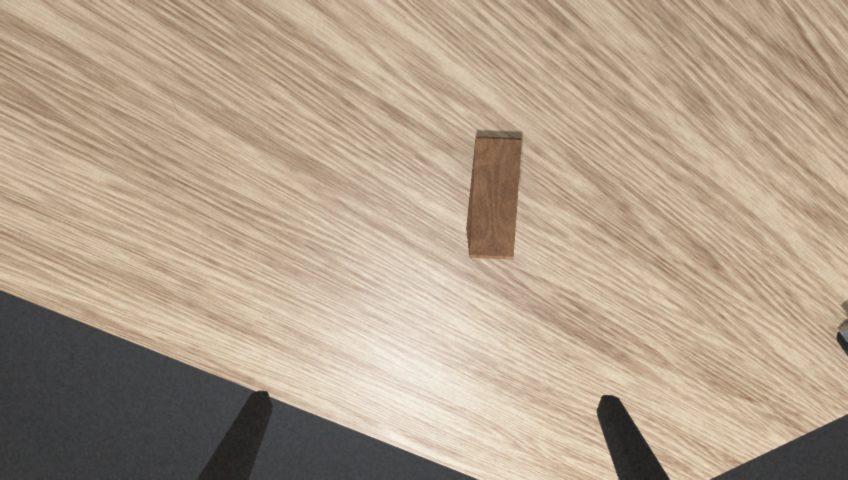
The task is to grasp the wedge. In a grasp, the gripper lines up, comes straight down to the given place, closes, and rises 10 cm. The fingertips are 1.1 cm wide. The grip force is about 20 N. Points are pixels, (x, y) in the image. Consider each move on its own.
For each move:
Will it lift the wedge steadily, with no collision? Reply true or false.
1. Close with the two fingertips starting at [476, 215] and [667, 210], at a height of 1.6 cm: false
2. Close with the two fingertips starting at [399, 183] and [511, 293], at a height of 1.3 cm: false
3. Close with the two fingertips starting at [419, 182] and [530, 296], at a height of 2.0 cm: false
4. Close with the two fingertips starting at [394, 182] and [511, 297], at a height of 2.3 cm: false
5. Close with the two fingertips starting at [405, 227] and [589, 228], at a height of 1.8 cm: true
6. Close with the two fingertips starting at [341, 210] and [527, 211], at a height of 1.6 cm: true
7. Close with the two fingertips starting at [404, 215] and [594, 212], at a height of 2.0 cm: true
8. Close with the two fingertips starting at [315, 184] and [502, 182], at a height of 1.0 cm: false
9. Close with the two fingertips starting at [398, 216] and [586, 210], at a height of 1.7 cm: true
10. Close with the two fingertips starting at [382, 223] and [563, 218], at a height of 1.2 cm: true
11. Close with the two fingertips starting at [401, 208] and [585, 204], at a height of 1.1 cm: true
